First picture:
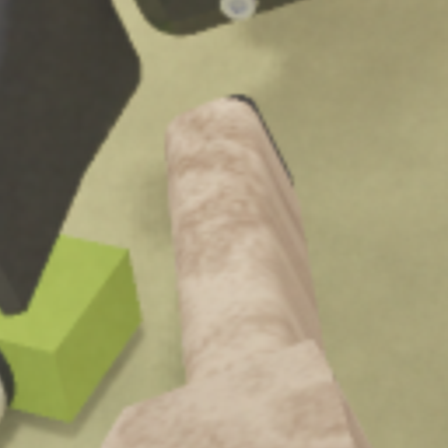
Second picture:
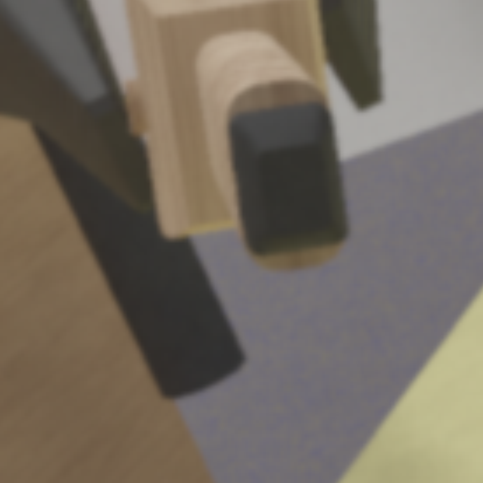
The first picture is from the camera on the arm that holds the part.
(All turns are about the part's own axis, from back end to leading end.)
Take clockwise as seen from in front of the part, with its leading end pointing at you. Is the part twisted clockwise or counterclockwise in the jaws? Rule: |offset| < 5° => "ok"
Clockwise
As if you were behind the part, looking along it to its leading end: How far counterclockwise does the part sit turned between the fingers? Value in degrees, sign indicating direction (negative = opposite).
16.1
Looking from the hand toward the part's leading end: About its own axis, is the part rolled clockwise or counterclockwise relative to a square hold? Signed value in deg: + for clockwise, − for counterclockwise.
-16.1
